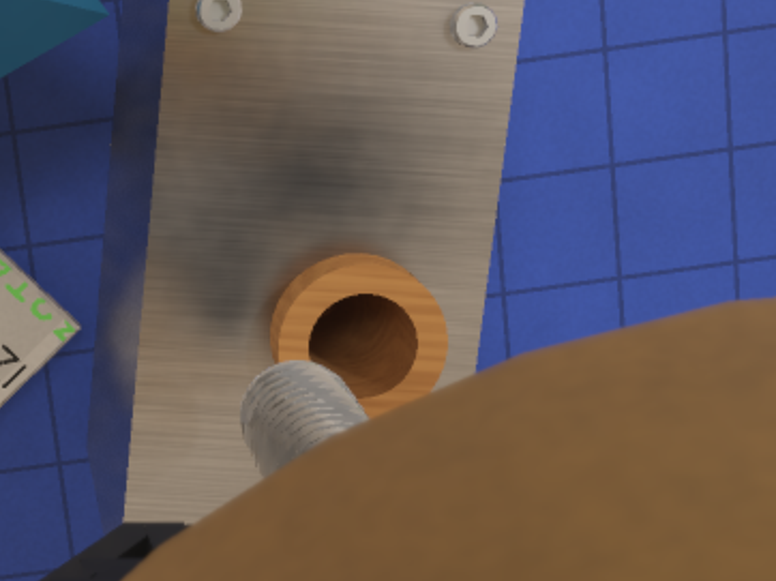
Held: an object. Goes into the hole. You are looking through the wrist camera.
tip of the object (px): (295, 412)
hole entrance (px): (363, 346)
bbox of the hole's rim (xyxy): [308, 293, 417, 398]
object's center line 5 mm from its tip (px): (305, 430)
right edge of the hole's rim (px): (417, 346)
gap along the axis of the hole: 15.8 mm
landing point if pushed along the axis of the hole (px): (266, 363)
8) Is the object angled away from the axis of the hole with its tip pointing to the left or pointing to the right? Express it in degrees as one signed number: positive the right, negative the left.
0.0
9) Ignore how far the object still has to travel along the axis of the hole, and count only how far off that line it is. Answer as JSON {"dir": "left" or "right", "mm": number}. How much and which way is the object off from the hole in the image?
{"dir": "left", "mm": 10.9}
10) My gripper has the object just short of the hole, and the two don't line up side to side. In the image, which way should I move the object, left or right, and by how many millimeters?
Right, 10.9 mm
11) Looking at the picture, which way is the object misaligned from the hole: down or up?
Down
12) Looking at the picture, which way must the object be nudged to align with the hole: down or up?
Up
